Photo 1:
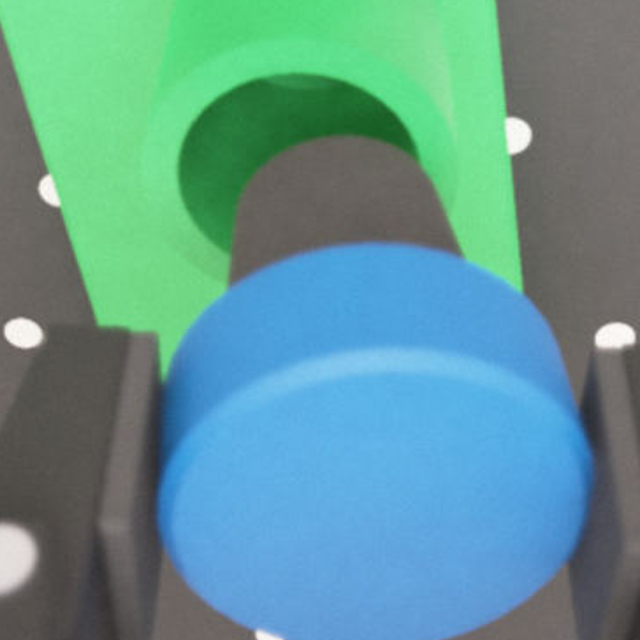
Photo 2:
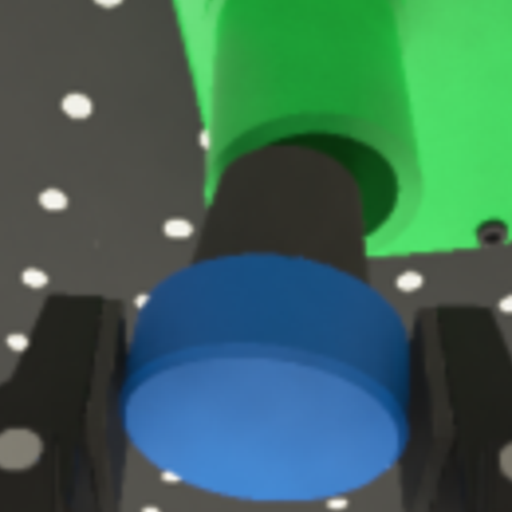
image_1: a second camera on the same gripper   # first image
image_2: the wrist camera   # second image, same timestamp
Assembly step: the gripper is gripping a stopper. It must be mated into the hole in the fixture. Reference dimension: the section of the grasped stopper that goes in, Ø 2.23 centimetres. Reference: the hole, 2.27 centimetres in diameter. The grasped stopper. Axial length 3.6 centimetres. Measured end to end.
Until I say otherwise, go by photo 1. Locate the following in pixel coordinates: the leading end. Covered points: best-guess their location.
(338, 222)
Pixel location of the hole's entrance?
(298, 178)
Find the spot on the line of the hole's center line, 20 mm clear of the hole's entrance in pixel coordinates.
(290, 319)
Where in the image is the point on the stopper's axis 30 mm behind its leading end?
(370, 464)
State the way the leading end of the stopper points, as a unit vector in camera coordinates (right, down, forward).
[-0.03, -0.59, 0.80]
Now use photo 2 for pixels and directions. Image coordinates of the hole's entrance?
(314, 195)
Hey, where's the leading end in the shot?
(288, 199)
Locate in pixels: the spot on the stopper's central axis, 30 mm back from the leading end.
(265, 393)
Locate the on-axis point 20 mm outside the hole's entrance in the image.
(319, 314)
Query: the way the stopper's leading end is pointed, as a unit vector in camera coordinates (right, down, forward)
[0.14, -0.72, 0.68]
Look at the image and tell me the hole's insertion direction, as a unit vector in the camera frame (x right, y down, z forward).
[0.05, -0.73, 0.68]
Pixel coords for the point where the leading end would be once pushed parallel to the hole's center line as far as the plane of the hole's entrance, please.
(287, 181)
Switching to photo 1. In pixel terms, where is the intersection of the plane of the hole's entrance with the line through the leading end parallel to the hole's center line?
(338, 201)
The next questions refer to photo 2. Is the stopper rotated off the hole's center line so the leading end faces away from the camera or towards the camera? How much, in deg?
away, 1 degree
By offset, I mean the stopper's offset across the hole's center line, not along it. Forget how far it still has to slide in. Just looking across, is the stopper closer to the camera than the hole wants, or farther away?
closer
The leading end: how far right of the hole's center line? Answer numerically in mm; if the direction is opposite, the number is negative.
-3.5
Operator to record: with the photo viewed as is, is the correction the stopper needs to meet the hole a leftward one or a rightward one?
Rightward
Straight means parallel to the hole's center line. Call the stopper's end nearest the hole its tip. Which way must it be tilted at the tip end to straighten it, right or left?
left
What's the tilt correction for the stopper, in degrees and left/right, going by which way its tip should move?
5° left
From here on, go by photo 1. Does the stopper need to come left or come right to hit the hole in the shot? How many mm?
Left, 3.8 mm
